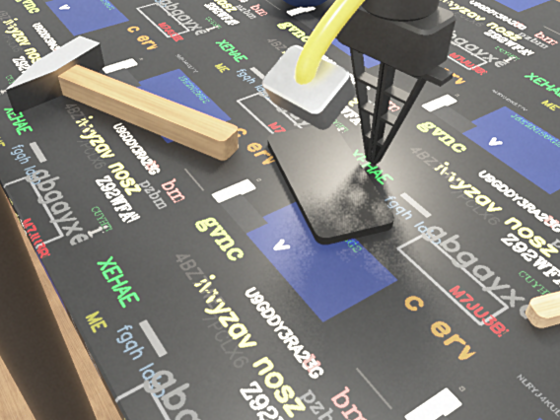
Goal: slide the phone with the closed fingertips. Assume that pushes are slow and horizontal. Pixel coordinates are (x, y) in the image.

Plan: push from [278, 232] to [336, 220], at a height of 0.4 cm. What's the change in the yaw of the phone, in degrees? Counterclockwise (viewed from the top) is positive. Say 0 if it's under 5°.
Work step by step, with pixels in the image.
In the image, it goes mostly right.
The center of mass is at [326, 178].
The push's line passes below the center of mass.
Pushing right, below the center of mass, turns it counterclockwise.
Answer: 17
